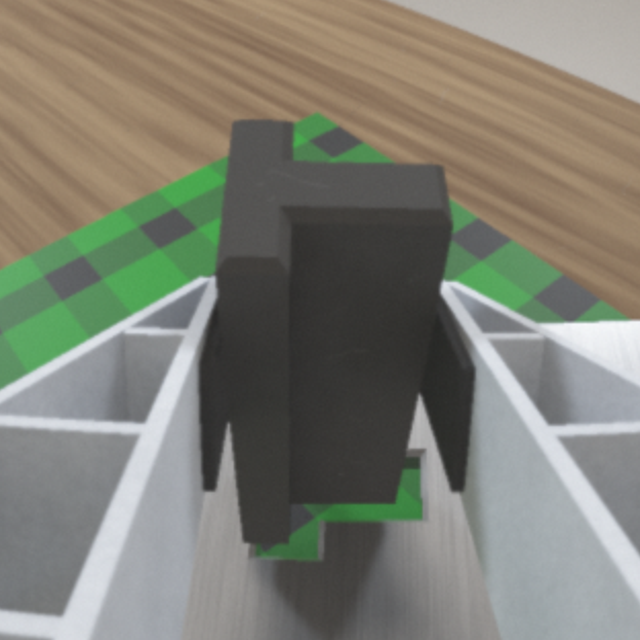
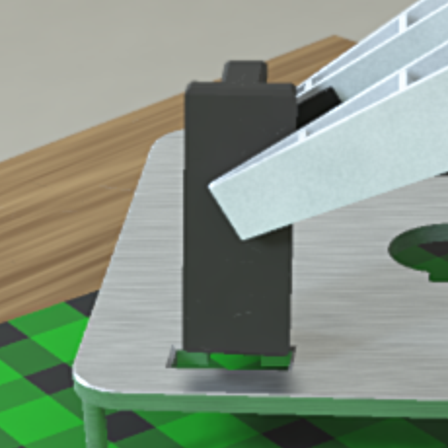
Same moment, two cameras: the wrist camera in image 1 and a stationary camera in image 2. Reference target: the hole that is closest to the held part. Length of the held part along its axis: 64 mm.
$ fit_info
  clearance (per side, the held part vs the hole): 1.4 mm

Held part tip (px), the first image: [319, 481]
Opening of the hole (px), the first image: [341, 484]
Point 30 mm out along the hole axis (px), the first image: [332, 370]
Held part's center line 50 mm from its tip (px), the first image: [332, 274]
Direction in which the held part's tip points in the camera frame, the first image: [-0.05, 0.72, 0.69]
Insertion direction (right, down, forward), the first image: [0.04, 0.77, 0.64]
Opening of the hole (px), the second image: [235, 340]
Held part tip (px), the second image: [238, 336]
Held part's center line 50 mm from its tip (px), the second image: [242, 133]
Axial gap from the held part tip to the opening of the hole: 0.003 m
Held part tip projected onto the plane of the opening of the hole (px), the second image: [238, 347]
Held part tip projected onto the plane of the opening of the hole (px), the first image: [320, 490]
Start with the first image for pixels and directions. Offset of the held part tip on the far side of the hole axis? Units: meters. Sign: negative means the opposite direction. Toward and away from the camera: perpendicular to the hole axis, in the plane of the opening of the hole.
-0.001
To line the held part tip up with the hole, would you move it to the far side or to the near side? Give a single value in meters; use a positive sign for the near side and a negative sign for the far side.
-0.001
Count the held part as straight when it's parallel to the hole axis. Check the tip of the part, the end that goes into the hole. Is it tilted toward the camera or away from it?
Away from it
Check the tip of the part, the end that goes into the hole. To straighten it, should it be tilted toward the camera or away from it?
Toward the camera
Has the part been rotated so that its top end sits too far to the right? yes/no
yes
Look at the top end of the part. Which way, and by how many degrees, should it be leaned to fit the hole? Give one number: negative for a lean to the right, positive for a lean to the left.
+5°
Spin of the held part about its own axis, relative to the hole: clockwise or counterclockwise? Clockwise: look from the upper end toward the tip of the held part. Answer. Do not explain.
Counterclockwise
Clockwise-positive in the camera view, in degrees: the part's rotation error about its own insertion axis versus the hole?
-3°
